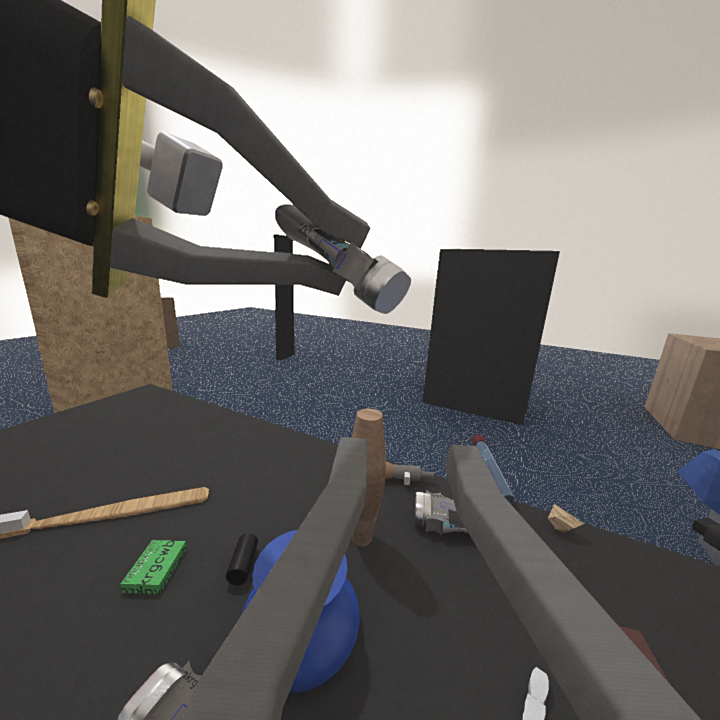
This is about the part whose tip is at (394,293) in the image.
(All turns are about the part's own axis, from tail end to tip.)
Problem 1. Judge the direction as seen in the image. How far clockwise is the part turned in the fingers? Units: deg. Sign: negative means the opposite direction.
+16

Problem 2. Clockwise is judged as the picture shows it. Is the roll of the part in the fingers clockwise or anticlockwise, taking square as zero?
clockwise
